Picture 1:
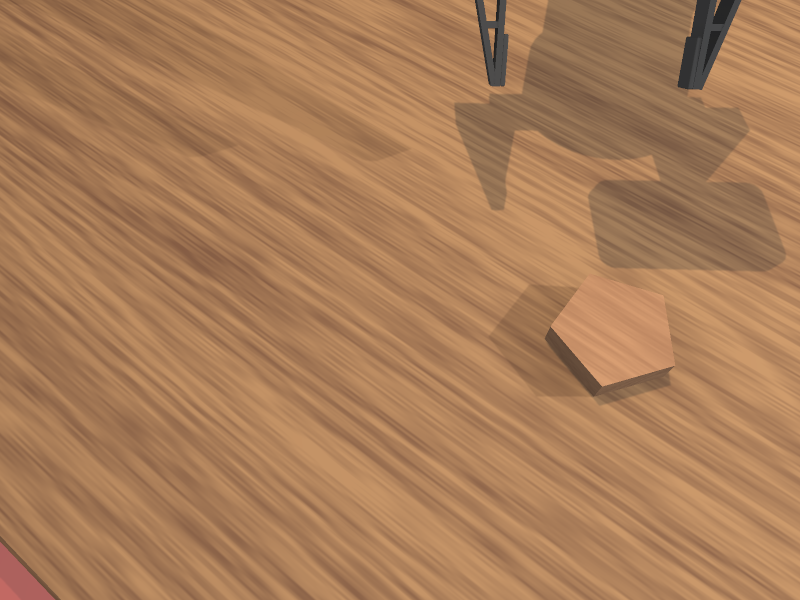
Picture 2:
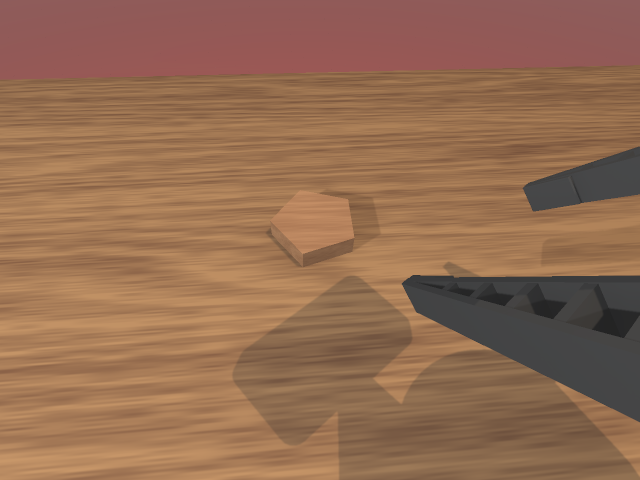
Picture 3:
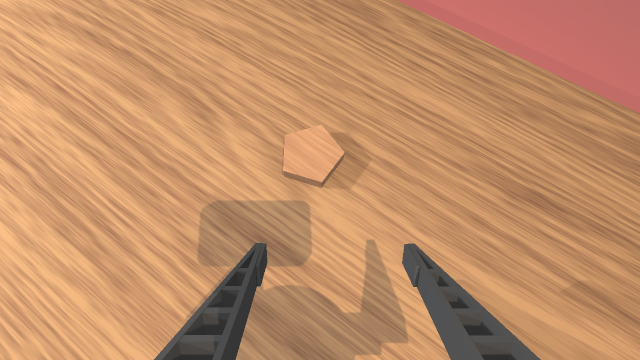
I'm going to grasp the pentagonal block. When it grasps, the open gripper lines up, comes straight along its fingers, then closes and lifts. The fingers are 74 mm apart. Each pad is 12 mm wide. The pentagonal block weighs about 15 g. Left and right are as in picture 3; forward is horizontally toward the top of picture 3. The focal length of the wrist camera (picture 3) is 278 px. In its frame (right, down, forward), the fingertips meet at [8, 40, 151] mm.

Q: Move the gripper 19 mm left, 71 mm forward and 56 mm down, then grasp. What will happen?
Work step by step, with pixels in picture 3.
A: Open fingertips: [261, 171] and [351, 172]
Their height above the table: 9 mm
Way in: clear.
The fingers overlap it by 10 mm from their tips.
Width at the pads: 41 mm
Once gripped, the pads press on it about 20° from head-on.
Weight: about 15 g
Center of mass: [311, 155]
The pads can hold that.
Answer: It's held firmly, and lifts cleanly.
